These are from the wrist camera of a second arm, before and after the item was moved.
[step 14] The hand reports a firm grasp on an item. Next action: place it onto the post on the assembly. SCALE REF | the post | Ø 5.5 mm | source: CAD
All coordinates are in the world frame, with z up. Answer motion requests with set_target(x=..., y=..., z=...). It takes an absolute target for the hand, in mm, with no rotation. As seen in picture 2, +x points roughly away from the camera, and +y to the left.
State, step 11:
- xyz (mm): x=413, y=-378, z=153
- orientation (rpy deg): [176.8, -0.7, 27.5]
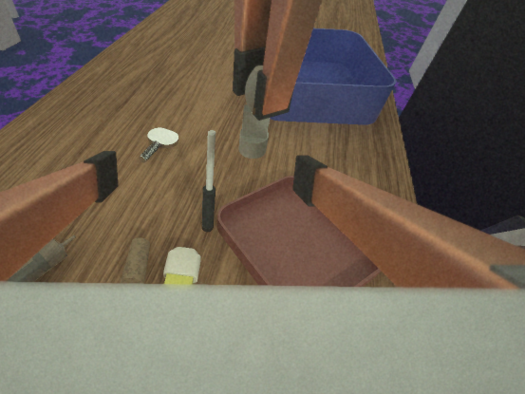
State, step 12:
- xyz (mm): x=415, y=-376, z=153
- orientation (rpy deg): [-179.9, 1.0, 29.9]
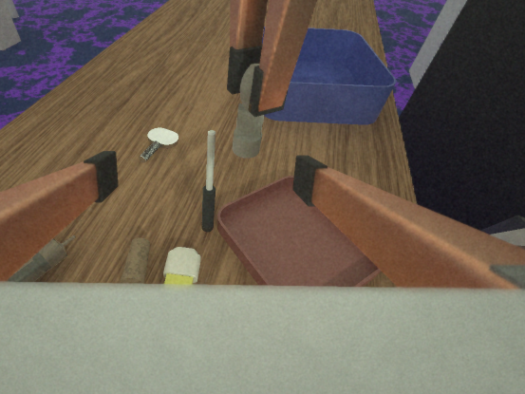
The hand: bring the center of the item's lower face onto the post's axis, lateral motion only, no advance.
set_target(x=434, y=-353, z=153)
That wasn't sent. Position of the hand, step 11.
x=413, y=-378, z=153
